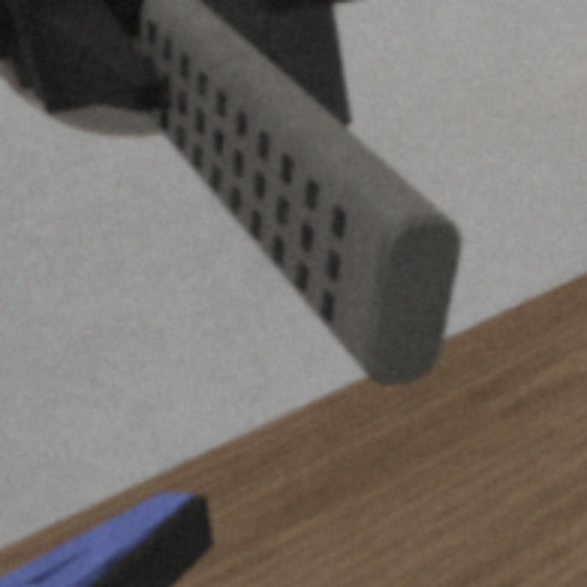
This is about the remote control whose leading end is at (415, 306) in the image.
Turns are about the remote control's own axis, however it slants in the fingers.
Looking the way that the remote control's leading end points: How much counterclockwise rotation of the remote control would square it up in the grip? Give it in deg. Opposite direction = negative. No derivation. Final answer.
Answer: -16
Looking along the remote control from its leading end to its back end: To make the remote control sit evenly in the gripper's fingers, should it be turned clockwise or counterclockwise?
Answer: counterclockwise
